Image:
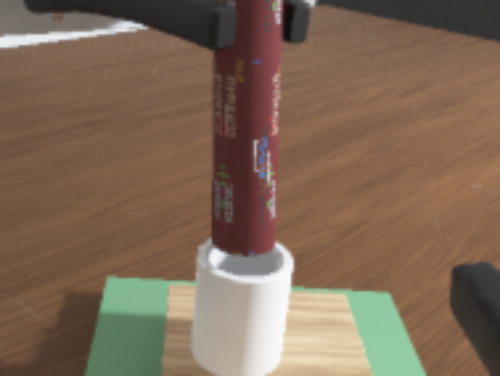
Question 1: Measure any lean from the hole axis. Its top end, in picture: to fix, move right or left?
right
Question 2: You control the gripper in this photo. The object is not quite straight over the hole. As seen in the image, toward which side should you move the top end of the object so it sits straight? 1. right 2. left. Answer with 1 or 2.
1
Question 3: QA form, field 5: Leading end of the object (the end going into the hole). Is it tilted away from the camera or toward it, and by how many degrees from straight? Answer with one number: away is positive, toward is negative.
-4°
